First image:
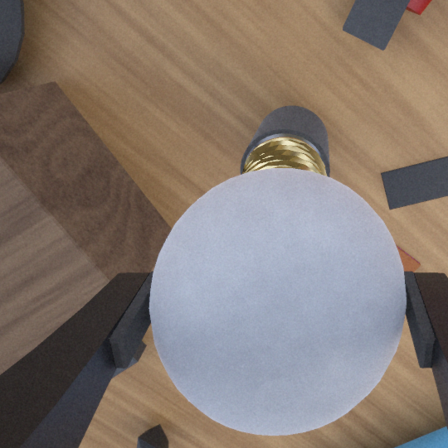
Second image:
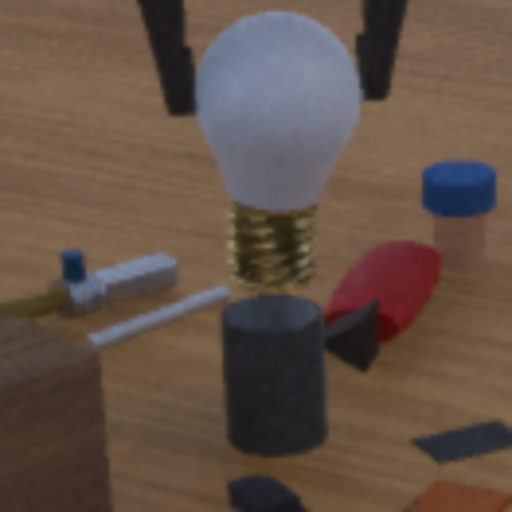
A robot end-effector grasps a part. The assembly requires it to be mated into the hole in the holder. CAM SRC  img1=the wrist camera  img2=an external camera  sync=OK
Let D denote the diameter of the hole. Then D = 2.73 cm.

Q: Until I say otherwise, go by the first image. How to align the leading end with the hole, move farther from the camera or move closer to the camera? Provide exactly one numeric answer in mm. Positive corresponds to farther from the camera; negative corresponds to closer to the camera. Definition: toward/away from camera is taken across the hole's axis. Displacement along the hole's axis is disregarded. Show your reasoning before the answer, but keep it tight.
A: The first image: leading end at (284, 174), hole at (285, 172)
The second image: leading end at (270, 276), hole at (271, 312)
Let g be the gap along the axis, d the offset away from the first image's camera, and s the offset to the right in the first image
s ≈ -0.1 mm
In the first image it looks 0.5 mm out along the axis: 0.35 g + 0.94 d = 0.5
In the second image it looks 10.6 mm out along the axis: 0.93 g - 0.37 d - 0.04 s = 10.6
Solving: g = 10.1 mm, d = -3.2 mm
Final answer: 3.2
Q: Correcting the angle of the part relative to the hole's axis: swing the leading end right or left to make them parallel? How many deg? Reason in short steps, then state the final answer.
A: Leading end at (284, 174)
50 mm back along its center line: (281, 273)
If it were straight, that would be at (264, 261)
The difference has a component of 20.2 px right
At about 5.01 px/mm, that's 20.2 / 5.01 = 4.0 mm
Its tail end leans asin(4.0 / 50) = 5° that way, so its leading end points left
Final answer: 5° right
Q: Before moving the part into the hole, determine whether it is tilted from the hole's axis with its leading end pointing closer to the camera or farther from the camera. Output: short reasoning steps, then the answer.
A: Leading end at (284, 174)
50 mm back along its center line: (281, 273)
If it were straight, that would be at (264, 261)
The difference has a component of 8.8 px farther from the camera
At about 4.35 px/mm, that's 8.8 / 4.35 = 2.0 mm
Its tail end leans asin(2.0 / 50) = 2° that way, so its leading end points closer to the camera
Final answer: closer
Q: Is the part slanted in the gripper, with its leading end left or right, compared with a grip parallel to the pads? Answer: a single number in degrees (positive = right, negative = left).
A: -4
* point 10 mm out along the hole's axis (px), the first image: (282, 183)
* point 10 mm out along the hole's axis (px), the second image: (270, 281)
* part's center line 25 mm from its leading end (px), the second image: (273, 196)
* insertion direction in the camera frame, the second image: [0.01, 0.89, 0.46]
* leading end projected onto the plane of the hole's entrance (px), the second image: (272, 308)
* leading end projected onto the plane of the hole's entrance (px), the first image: (286, 163)
